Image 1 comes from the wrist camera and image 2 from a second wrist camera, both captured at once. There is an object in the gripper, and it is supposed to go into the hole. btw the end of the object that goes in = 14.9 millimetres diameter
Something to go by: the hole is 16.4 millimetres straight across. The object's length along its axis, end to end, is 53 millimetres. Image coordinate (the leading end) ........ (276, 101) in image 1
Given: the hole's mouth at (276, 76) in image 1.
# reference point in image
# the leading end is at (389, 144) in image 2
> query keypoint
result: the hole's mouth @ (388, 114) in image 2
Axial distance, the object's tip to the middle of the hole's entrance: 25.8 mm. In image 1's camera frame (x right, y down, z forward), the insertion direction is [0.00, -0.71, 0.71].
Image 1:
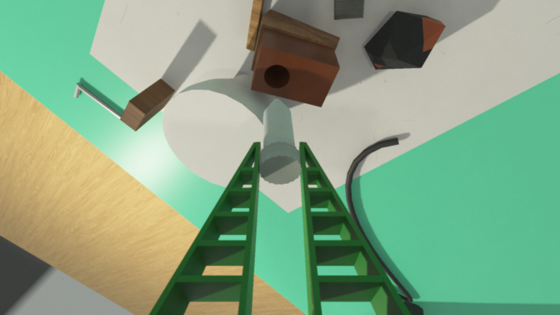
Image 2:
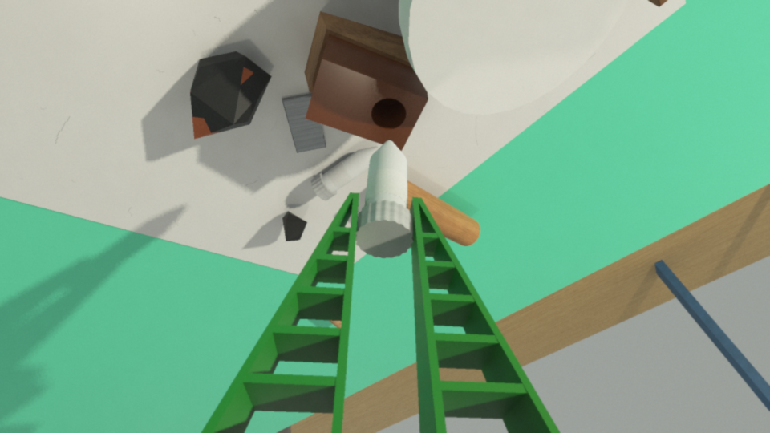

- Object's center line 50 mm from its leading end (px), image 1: (280, 165)
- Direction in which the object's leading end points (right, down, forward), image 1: [-0.04, -0.71, 0.71]
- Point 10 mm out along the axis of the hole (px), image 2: (388, 125)
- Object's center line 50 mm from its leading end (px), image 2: (384, 231)
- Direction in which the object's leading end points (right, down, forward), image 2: [0.04, -0.70, 0.71]
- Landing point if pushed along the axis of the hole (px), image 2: (388, 112)
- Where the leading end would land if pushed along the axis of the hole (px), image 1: (277, 78)
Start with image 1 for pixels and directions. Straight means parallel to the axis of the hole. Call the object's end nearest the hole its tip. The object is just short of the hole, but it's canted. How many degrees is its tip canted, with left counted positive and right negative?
+2°
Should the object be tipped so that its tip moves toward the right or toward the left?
Its tip should move toward the right.
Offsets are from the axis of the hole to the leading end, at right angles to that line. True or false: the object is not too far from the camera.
False
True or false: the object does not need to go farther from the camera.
True
